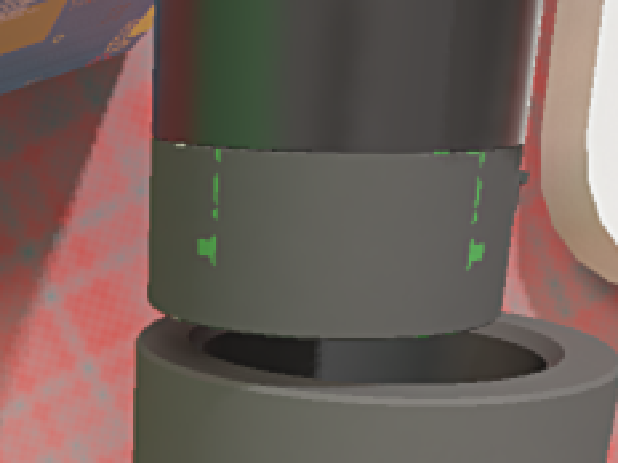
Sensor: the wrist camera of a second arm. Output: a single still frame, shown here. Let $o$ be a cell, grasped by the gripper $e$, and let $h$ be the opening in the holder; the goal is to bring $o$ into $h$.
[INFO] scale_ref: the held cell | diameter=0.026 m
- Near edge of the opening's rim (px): (372, 379)
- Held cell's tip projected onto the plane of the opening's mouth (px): (317, 353)
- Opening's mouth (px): (372, 340)
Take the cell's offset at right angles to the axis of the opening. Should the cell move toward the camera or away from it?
away
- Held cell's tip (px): (320, 306)
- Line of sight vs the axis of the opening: 78°
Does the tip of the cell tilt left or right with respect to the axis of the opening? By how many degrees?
0°
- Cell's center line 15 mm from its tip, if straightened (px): (337, 90)
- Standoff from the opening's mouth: 3.5 mm
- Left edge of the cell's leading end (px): (149, 299)
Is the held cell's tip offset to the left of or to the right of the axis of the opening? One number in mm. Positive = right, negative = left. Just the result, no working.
-4.1
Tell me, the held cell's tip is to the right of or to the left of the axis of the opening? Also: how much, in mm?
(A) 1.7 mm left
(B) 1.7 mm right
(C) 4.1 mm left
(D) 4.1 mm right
C
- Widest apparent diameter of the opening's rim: 346 px
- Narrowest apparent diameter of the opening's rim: 72 px
